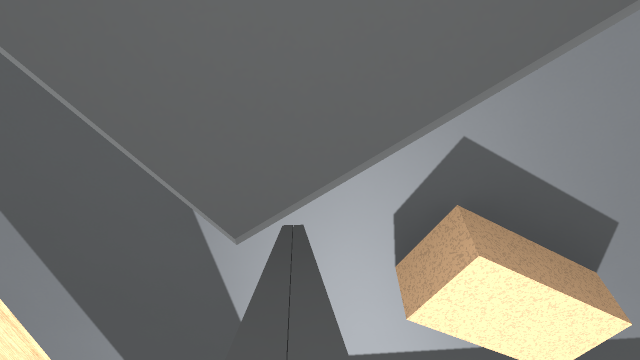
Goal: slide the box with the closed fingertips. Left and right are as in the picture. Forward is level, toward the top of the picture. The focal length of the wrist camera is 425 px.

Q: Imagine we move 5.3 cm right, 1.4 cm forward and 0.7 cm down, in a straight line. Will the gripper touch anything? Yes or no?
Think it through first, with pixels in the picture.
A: Path of the gripper's tip: (294, 239) to (495, 181)
Height above the table: 1.6 cm to 0.9 cm
Nothing is in the way.
Answer: No

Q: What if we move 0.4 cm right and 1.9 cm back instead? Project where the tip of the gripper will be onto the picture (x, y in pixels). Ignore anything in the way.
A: (312, 285)
